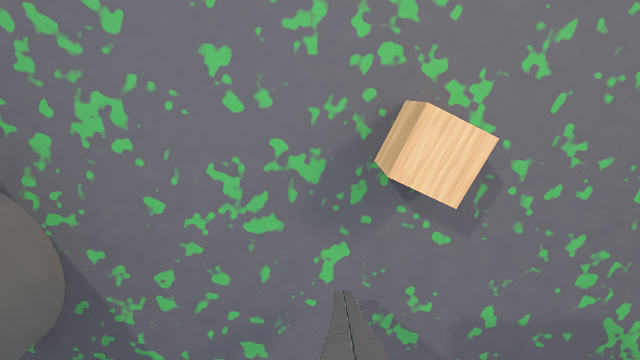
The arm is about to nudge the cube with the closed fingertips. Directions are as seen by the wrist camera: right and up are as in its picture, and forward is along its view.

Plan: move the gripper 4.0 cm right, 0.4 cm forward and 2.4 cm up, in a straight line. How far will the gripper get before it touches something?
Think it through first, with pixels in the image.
Path of the gripper's tip: (342, 298) to (445, 232)
Height above the table: 1.7 cm to 0.8 cm
Nothing is in the way.
Answer: All the way

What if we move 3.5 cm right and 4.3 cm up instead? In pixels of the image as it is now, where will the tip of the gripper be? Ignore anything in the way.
(434, 185)

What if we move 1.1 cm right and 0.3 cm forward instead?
(371, 295)
